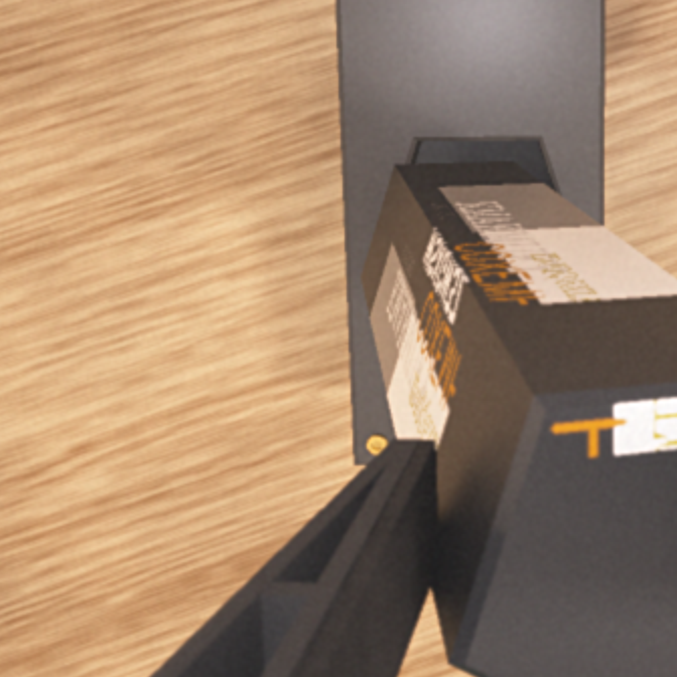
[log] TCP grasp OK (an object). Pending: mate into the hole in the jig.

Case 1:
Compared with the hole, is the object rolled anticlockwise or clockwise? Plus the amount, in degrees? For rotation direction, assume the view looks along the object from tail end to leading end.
0°
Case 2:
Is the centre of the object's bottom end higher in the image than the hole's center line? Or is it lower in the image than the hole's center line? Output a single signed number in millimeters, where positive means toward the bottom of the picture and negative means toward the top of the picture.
-0.3
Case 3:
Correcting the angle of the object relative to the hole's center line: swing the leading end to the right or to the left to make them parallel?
right
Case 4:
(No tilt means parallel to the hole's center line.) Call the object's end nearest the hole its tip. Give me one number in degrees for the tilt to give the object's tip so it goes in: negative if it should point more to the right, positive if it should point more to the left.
-9°
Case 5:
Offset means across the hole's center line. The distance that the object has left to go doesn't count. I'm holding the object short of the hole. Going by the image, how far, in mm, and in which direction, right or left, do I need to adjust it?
4.6 mm, right
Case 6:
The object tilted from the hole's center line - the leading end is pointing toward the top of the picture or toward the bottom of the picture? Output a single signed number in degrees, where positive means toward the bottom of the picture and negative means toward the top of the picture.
0
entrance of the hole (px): (479, 222)
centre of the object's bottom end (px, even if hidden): (455, 240)
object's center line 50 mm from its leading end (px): (499, 306)
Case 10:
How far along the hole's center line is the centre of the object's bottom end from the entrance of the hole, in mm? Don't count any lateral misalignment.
Hard to tell when looking along the axis: about 1 to 25 mm. A side view would settle it.
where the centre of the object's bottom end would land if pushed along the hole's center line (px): (457, 222)
